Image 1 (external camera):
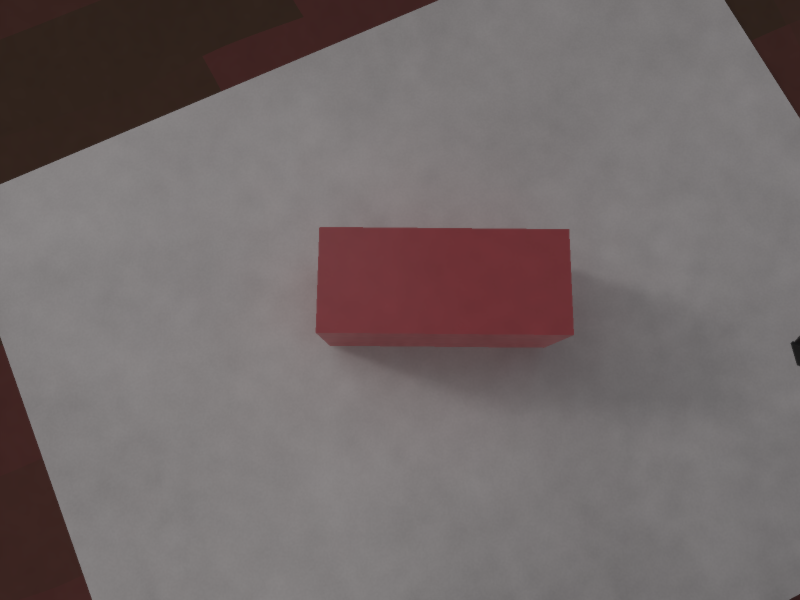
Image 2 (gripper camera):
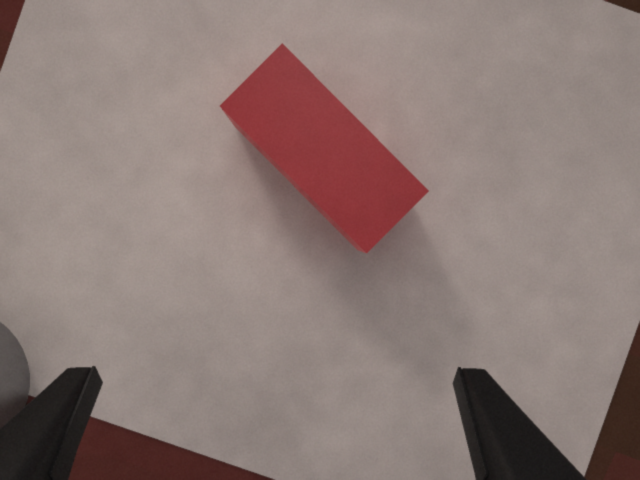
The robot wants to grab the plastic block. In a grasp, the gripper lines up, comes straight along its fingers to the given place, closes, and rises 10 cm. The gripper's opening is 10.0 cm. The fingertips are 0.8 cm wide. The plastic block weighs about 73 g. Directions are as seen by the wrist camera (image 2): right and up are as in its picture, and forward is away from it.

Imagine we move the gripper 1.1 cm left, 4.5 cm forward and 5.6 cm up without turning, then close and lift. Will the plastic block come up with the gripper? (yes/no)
no

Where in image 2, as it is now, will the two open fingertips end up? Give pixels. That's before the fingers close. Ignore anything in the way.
(124, 190) and (391, 192)

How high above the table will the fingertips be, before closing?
2.4 cm
